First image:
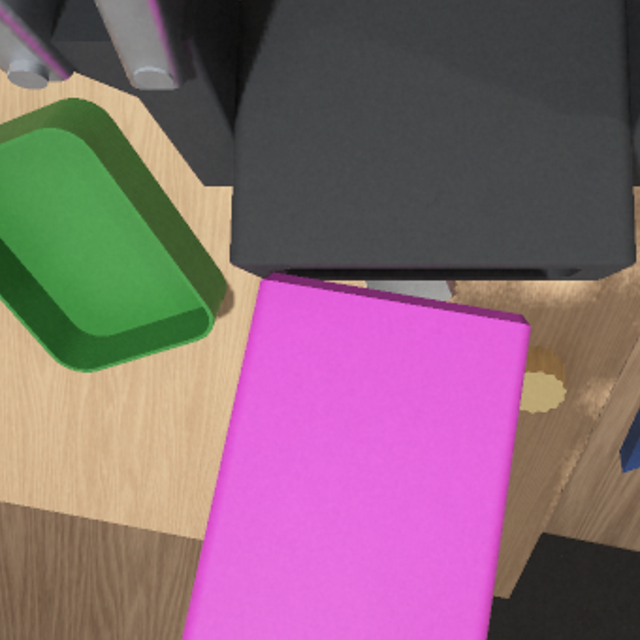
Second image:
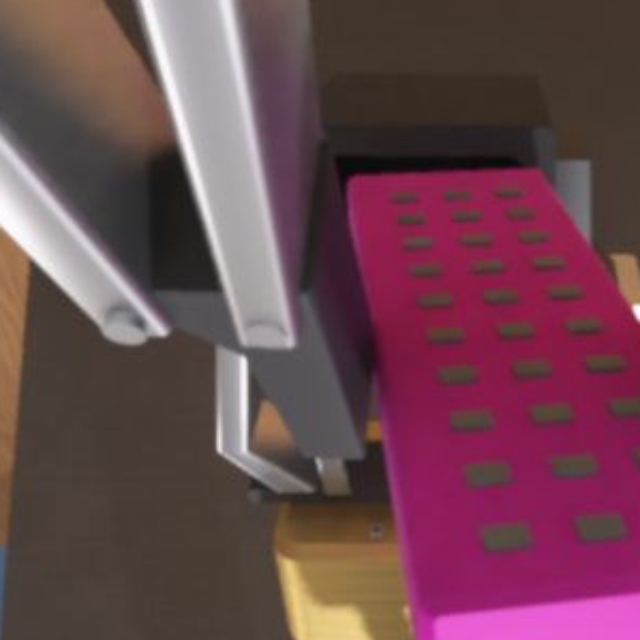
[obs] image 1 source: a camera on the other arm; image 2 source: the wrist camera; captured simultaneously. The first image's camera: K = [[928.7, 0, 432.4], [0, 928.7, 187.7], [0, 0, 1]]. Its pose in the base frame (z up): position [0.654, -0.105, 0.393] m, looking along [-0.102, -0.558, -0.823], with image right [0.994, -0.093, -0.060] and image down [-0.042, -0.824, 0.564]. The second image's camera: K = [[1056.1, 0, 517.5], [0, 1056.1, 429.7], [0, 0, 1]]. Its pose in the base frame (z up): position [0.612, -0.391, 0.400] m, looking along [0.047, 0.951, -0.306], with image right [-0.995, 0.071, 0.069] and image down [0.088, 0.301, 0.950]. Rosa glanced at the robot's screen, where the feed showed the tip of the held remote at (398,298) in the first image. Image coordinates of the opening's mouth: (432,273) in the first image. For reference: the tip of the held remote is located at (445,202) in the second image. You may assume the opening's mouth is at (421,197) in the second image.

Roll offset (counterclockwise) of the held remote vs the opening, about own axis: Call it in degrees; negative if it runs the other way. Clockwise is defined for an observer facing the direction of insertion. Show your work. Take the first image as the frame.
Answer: Across its tip, its midline runs from (277,277) to (519,319)
Matched to the opening, that would run from (277,277) to (519,319)
So it's rolled about 0°
Answer: 0
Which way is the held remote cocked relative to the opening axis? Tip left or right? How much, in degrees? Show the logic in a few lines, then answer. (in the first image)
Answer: Tip at (398,298)
30 mm back along its center line: (361,503)
If it were straight, that would be at (396,504)
The difference has a component of 35.1 px left
At about 6.91 px/mm, that's 35.1 / 6.91 = 5.1 mm
Its tail end leans asin(5.1 / 30) = 10° that way, so its tip points right
Answer: right, 10 deg
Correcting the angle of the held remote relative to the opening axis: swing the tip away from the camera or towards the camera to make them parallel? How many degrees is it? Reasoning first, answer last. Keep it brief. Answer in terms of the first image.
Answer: If it were straight, the held remote would be seen about 87° from end-on
It's seen about 82° from end-on
Its tail end leans 87 - 82 = 5° towards the camera, so its tip points away from the camera
Answer: towards, 5 deg
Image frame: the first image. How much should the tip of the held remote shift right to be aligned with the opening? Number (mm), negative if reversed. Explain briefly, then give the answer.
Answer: Tip at (398,298), opening at (432,273)
Gap along the axis ≈ 3.8 mm
Pushed straight in, it lands at (398,273)
Its miss has a component of 34.8 px left
Scale that way ≈ 6.56 px/mm
Offset = 34.8 / 6.56 = 5.3 mm
Answer: 5.3
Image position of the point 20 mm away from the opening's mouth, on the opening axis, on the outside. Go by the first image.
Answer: (432,407)
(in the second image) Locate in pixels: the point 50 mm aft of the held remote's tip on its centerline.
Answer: (484,300)
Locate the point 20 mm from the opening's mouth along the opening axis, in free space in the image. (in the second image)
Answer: (415,222)
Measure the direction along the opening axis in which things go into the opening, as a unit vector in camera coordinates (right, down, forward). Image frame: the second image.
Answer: [-0.02, -0.45, 0.89]
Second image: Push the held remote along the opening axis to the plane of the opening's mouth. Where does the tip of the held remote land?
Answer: (446,197)
